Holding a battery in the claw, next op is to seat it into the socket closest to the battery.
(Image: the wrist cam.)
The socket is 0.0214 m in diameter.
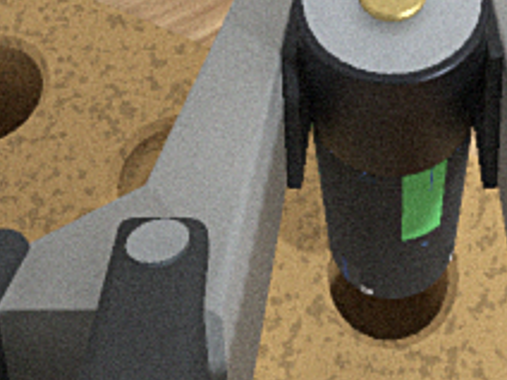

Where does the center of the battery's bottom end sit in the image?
x=392, y=232

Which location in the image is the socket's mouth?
x=388, y=271

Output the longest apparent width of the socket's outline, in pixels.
127

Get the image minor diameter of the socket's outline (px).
121

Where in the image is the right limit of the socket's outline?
x=448, y=286

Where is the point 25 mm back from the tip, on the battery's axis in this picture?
x=392, y=169

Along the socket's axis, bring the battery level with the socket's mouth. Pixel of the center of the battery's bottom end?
x=386, y=261

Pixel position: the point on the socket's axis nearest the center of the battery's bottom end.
x=394, y=243

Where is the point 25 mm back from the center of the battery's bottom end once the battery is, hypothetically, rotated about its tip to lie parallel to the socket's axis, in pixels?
x=404, y=170

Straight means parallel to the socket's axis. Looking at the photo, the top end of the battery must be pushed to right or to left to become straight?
right

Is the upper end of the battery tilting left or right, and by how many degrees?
Left, 4 degrees

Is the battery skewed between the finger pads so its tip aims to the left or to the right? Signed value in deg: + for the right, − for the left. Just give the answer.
0

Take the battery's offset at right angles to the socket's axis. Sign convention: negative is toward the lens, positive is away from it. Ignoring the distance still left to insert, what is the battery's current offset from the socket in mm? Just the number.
1.7

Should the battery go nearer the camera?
Yes

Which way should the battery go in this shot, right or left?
It should go right.

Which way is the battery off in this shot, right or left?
It's off to the left.
